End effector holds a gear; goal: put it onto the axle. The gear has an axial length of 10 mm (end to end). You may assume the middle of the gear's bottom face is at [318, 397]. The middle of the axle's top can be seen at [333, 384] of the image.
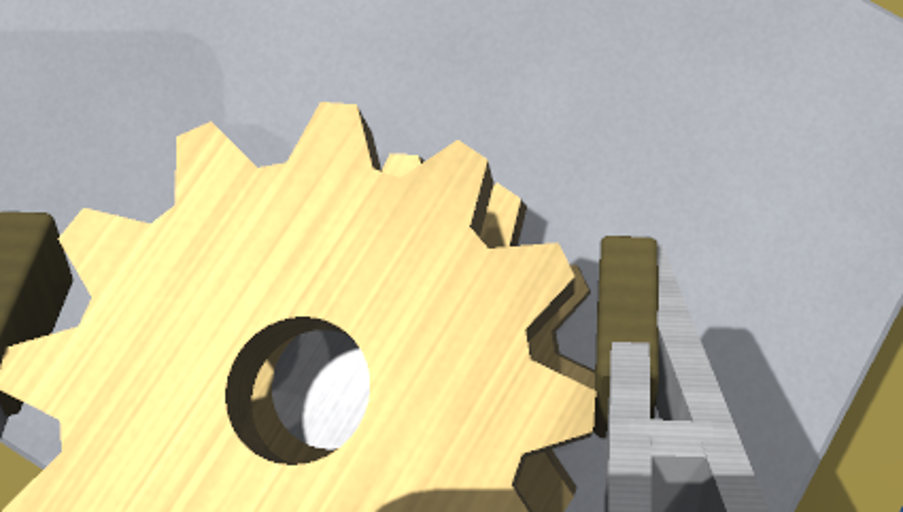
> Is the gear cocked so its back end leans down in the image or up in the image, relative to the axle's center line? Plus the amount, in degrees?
up, 6°

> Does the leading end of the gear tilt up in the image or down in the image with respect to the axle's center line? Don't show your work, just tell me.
down

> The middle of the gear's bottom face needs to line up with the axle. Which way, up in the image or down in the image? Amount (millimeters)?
up, 1 mm

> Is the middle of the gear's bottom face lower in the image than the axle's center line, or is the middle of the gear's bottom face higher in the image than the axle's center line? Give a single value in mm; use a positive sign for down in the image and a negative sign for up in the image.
1

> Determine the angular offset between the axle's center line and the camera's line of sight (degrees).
12°

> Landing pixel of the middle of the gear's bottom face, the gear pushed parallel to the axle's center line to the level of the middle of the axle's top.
[328, 396]

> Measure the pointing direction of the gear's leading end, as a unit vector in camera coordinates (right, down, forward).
[-0.03, 0.34, 0.94]

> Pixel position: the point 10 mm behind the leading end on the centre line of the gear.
[298, 389]

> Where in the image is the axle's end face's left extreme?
[272, 384]
